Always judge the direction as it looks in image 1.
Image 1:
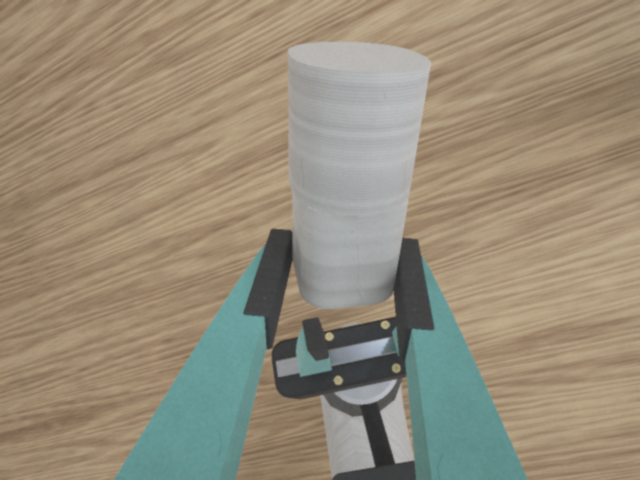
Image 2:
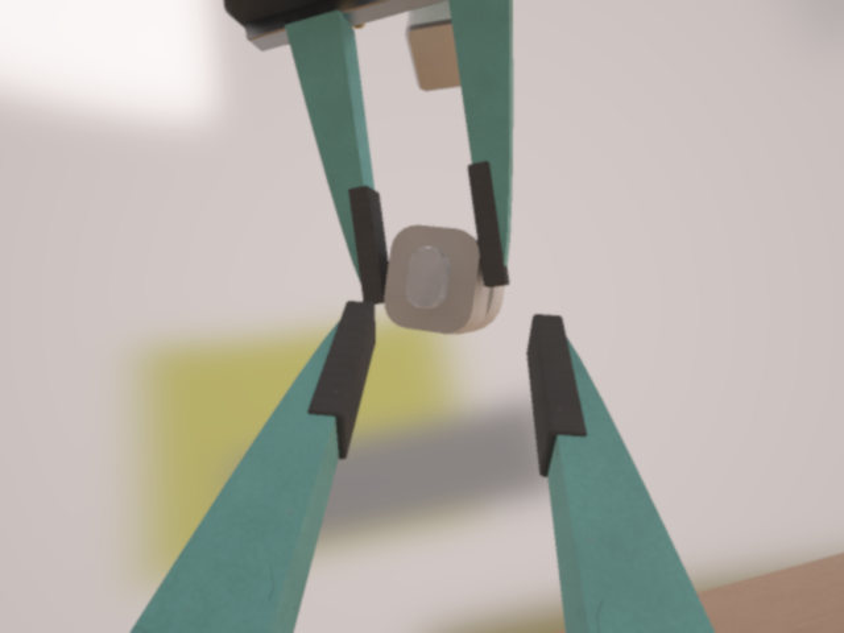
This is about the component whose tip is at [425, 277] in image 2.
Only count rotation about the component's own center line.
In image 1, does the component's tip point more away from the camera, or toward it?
Away
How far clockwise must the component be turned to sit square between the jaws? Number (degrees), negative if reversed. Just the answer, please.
15
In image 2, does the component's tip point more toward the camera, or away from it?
Toward
